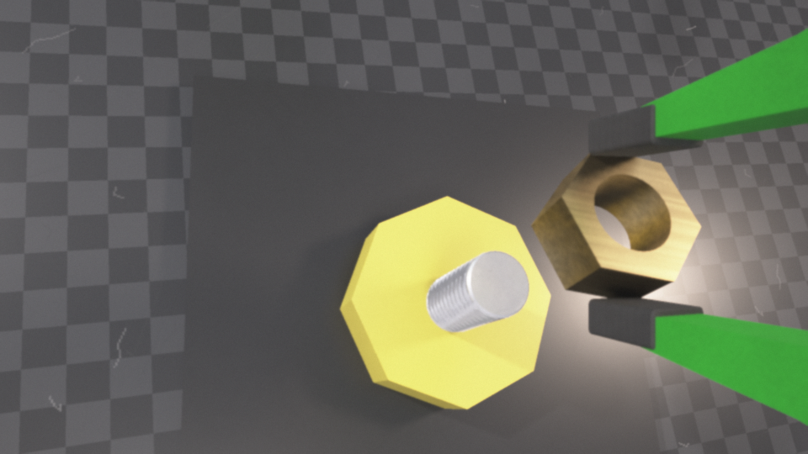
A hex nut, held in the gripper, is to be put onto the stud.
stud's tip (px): x=499, y=283
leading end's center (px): x=595, y=239
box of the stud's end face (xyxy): [470, 252, 528, 315]
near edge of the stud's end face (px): x=473, y=294
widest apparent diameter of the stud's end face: 65 px
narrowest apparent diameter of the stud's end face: 56 px
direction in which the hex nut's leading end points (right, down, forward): [-0.24, 0.41, 0.88]
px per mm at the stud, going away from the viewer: 3.1
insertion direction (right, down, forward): [-0.29, 0.28, 0.91]
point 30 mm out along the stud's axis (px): x=556, y=258
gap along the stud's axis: 19 mm
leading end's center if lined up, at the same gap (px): x=533, y=268
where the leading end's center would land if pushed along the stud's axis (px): x=556, y=256
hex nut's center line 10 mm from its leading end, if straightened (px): x=619, y=228

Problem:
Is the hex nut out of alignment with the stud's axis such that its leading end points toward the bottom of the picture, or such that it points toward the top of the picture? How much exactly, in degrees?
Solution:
down, 8.0 deg

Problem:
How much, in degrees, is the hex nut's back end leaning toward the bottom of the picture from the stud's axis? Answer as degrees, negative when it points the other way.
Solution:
-8.0

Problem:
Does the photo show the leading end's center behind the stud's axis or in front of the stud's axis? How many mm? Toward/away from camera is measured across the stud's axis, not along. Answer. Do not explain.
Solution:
behind, 21 mm

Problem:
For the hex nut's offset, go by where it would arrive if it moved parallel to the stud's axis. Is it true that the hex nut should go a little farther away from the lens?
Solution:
No
